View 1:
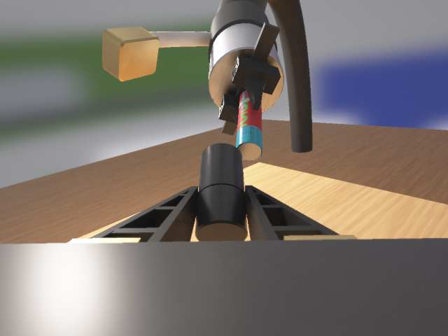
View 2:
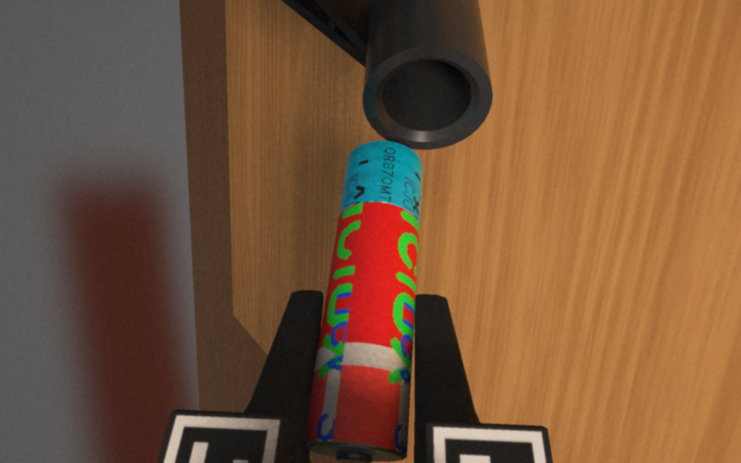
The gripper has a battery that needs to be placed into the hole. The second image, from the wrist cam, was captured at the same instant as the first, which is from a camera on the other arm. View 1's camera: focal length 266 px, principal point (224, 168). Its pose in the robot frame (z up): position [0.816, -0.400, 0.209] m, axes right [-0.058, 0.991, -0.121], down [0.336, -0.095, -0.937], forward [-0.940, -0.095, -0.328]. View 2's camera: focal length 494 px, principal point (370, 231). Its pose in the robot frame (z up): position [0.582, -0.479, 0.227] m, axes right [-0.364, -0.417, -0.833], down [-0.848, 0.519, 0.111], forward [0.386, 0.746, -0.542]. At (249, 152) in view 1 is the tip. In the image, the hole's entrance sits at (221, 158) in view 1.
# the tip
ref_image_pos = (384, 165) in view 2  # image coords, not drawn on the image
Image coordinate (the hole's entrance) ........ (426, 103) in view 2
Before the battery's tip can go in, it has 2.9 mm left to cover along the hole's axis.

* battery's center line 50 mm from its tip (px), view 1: (250, 109)
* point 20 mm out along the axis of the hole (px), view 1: (221, 139)
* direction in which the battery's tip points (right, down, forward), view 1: [-0.08, 0.74, -0.67]
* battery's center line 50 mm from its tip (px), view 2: (363, 368)
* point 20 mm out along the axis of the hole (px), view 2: (428, 170)
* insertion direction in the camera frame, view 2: [0.05, -0.81, 0.59]
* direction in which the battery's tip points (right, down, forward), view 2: [0.10, -0.85, 0.52]
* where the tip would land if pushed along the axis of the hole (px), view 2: (385, 156)
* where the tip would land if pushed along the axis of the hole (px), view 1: (249, 155)

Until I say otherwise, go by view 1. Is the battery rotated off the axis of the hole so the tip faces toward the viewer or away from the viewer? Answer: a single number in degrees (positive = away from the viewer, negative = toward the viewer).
+1

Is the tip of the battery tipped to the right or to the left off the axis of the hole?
left

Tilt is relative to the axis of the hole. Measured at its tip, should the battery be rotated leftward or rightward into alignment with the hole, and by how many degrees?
Rightward, 5°

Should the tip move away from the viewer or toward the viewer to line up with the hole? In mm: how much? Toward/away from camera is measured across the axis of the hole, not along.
away, 2 mm

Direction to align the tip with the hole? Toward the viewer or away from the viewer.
away

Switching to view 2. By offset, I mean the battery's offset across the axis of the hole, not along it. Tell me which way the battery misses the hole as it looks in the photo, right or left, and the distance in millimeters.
Left, 10 millimeters

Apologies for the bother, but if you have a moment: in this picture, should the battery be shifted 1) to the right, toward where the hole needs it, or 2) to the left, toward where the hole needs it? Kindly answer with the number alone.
1
